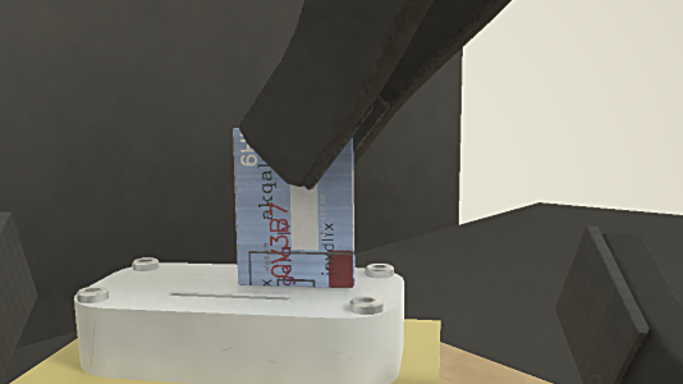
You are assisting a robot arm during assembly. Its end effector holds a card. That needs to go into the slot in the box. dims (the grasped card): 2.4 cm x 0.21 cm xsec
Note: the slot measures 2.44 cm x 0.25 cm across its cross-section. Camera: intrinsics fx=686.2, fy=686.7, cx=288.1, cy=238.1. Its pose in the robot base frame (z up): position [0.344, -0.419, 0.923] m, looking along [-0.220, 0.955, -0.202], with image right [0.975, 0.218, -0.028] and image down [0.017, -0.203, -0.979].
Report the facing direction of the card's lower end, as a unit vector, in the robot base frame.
[0.01, -0.08, -1.00]
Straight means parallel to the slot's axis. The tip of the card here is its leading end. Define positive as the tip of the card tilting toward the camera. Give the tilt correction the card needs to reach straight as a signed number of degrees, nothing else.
-5
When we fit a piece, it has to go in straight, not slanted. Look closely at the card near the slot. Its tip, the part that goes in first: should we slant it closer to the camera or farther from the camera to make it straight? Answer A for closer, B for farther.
B
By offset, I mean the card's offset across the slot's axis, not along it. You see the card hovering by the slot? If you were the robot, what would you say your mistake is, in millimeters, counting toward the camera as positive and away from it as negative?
-3.5 mm
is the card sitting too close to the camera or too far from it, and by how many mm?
too far from the camera, 3.5 mm
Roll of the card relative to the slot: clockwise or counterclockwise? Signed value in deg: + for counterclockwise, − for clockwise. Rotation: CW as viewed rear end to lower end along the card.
-2
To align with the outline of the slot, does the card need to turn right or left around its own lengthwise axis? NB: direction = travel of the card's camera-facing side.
Right
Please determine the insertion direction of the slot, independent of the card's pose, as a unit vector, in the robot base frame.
[0.00, 0.00, -1.00]
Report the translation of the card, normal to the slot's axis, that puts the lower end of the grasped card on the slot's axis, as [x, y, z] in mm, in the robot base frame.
[-12.1, -7.0, 0.0]
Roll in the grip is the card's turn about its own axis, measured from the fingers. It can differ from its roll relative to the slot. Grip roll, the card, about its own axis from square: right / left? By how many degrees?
Right, 15°
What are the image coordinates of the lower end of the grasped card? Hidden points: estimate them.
(295, 285)
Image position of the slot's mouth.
(228, 295)
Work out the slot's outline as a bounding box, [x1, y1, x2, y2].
[168, 291, 289, 299]
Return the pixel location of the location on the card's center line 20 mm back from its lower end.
(293, 187)
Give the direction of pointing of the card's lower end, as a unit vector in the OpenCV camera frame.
[0.02, 0.99, 0.12]
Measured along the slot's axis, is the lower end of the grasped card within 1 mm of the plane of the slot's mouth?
Yes
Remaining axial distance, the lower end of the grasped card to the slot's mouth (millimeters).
0.4 mm
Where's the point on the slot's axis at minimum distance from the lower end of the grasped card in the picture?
(228, 293)
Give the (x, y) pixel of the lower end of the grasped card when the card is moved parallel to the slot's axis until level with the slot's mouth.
(295, 287)
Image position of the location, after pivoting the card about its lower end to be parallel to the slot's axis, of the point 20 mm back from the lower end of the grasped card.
(293, 187)
